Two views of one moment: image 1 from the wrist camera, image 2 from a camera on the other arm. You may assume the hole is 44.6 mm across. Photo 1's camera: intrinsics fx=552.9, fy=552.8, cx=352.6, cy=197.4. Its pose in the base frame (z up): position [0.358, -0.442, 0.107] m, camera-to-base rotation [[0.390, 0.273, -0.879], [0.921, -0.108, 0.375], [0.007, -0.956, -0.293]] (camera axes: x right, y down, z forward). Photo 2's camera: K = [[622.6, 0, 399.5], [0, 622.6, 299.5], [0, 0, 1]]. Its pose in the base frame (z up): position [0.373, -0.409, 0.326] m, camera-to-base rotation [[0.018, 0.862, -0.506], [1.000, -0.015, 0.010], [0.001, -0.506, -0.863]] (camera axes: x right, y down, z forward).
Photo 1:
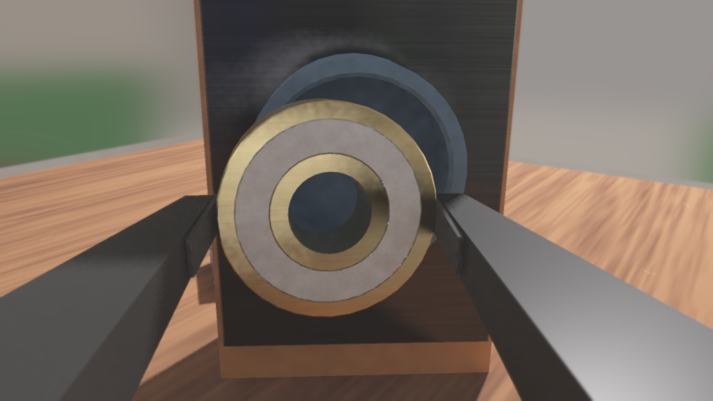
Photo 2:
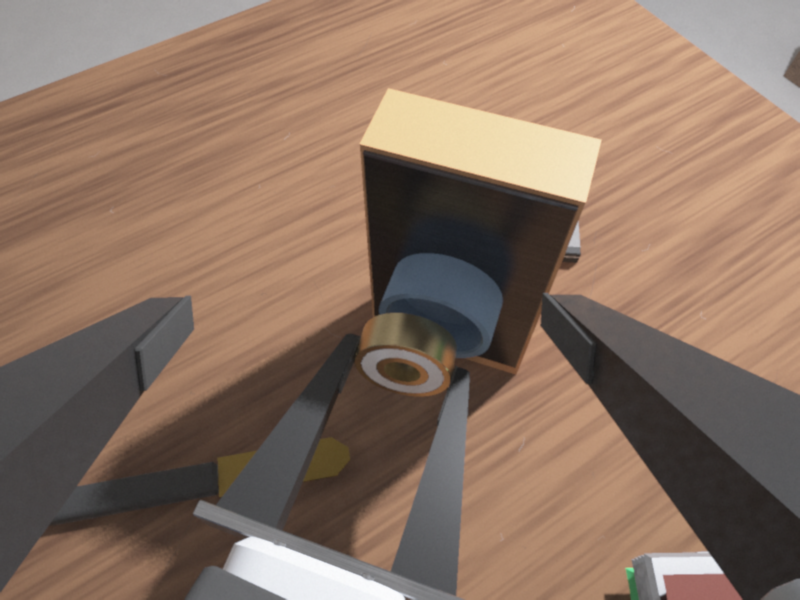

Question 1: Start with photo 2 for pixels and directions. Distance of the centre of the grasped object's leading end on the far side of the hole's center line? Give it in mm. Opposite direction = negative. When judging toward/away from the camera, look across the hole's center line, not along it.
4.7
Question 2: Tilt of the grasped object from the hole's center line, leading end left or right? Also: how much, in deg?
6 deg left
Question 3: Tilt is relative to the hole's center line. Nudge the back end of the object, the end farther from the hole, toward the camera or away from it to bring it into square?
Away from it
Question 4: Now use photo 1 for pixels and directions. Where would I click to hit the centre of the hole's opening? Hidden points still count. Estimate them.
(357, 172)
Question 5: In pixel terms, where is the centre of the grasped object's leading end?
(320, 196)
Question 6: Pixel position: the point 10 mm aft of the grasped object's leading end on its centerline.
(326, 206)
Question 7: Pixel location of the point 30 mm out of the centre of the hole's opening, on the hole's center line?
(366, 211)
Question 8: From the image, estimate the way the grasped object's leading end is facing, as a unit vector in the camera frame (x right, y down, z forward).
[-0.17, -0.20, 0.97]
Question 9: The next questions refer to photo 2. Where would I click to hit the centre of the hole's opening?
(433, 327)
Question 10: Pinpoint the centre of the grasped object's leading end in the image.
(409, 341)
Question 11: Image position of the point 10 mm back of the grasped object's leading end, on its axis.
(405, 359)
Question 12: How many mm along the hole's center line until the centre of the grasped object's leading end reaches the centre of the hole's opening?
8.5 mm
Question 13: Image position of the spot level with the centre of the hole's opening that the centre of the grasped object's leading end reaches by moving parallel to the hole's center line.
(415, 325)
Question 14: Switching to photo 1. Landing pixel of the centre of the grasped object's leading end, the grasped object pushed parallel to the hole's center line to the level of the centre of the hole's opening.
(321, 186)
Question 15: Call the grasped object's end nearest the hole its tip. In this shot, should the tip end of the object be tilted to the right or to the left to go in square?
It should be tilted to the right.
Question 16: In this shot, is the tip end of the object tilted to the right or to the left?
It's tilted to the left.
